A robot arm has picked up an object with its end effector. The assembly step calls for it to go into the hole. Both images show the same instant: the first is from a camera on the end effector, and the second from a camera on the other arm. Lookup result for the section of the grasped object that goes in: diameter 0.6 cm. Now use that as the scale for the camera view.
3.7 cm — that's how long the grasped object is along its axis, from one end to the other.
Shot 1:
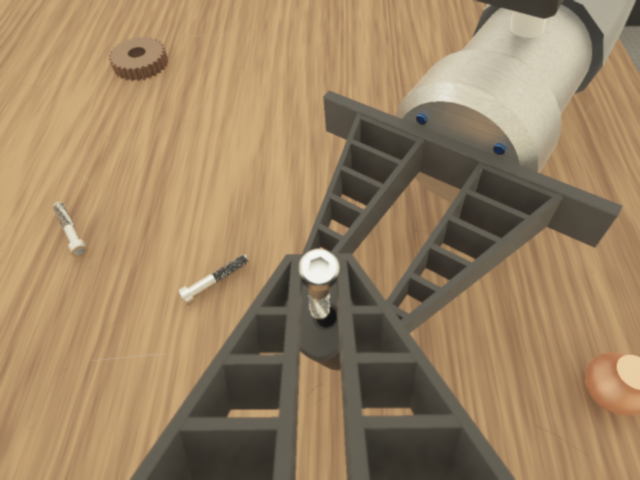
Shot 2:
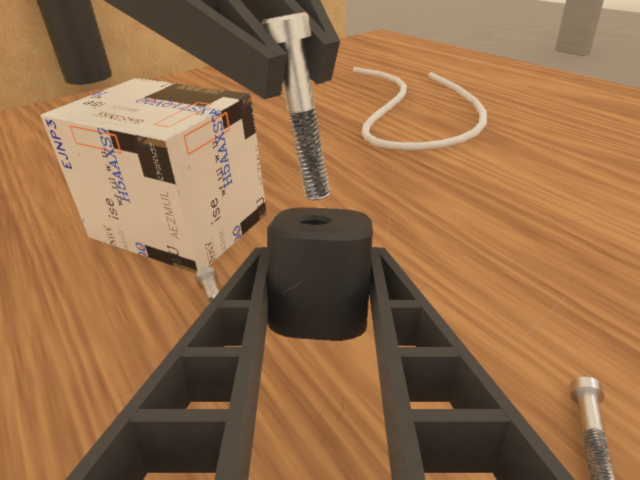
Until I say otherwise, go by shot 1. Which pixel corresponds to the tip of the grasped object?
(319, 309)
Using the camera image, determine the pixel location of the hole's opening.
(325, 316)
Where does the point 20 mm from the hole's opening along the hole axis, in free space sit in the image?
(308, 300)
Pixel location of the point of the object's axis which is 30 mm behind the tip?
(319, 276)
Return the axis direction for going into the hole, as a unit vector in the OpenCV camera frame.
[0.26, 0.36, 0.90]
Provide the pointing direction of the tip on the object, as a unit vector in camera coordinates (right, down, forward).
[0.00, 0.40, 0.92]
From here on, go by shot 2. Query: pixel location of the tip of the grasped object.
(317, 195)
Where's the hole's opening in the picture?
(313, 219)
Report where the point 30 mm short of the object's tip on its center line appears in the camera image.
(291, 56)
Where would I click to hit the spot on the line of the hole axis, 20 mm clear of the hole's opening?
(315, 131)
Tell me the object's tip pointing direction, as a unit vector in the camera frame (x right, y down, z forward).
[0.17, 0.88, 0.44]
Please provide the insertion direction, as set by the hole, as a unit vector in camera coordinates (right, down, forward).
[-0.03, 0.96, 0.29]
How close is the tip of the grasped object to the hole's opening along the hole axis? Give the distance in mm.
5.8 mm
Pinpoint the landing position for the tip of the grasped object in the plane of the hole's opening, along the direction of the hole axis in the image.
(317, 220)
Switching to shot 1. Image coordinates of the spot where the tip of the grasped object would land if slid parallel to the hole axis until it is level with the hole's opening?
(324, 313)
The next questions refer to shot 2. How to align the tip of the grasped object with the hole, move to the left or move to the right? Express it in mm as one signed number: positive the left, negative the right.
0.9
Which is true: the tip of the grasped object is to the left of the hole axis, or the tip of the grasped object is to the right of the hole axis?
right
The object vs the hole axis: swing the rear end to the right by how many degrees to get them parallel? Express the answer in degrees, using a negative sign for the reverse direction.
11
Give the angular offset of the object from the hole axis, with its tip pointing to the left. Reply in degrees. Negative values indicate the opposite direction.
-11
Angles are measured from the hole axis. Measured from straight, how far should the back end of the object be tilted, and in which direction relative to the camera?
9°, away from the camera
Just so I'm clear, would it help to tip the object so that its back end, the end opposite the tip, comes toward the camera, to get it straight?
No
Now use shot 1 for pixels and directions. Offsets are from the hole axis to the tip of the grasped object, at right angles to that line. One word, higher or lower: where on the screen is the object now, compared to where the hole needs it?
higher
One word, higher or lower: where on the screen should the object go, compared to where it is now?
lower
